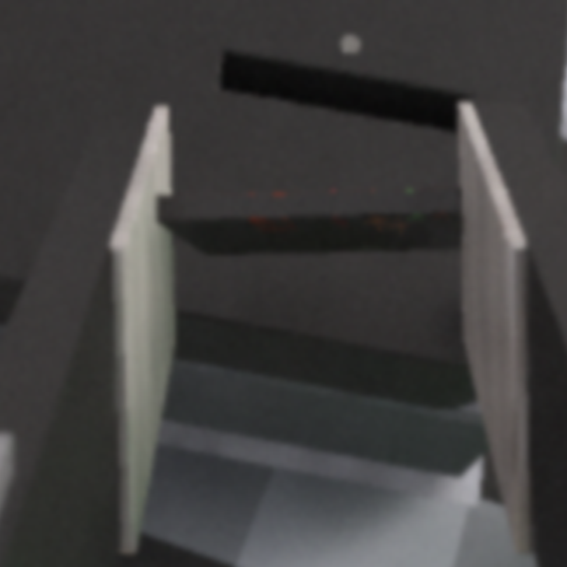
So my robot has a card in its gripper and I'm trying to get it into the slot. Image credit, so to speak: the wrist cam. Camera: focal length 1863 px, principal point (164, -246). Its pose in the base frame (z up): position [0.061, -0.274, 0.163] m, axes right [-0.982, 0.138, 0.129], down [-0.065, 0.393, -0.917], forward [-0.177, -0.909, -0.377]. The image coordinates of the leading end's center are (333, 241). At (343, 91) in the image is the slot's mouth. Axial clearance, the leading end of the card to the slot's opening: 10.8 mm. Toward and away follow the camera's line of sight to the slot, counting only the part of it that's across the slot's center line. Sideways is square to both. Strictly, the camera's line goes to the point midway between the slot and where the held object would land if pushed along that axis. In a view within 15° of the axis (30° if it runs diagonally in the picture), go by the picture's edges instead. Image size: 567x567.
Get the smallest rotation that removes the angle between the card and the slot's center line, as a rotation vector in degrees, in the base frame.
[10, -9, 5]
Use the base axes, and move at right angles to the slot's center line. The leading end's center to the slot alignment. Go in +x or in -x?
-x
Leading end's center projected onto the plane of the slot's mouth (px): (322, 270)
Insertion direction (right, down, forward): [-0.02, 0.50, 0.87]
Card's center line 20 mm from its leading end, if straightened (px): (357, 177)
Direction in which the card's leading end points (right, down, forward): [0.15, 0.33, 0.93]
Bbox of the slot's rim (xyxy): [216, 50, 470, 133]
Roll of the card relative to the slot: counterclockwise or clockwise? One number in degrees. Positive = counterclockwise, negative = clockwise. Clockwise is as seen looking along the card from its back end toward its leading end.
10.3
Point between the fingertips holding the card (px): (315, 222)
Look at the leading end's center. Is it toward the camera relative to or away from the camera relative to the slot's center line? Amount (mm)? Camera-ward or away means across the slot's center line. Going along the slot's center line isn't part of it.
18.4 mm toward
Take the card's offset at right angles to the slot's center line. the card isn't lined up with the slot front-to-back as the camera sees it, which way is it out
forward, toward the camera
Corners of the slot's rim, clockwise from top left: (223, 50), (470, 95), (466, 133), (216, 88)
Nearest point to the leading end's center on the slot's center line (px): (355, 54)
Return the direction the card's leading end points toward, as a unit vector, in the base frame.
[-0.33, -0.69, -0.64]
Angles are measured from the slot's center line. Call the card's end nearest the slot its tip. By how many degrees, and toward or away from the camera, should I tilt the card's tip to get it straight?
12.9 degrees, toward the camera.
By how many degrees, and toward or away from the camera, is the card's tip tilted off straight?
12.9 degrees, away from the camera.
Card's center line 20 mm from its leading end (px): (318, 220)
